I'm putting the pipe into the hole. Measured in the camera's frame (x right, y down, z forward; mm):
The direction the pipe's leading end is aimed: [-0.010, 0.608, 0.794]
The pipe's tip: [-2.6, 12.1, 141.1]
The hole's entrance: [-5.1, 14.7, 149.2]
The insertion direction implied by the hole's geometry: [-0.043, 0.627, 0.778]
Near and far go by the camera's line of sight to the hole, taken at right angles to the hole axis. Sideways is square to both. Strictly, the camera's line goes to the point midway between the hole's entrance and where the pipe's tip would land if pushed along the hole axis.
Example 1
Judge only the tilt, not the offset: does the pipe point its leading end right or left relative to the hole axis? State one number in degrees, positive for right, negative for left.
2
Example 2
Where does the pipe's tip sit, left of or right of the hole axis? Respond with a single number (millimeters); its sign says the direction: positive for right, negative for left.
2.2
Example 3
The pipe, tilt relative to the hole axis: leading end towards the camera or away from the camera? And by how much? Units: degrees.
away, 1 deg
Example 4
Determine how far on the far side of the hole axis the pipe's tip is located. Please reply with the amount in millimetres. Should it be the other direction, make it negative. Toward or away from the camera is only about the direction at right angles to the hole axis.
-3.1
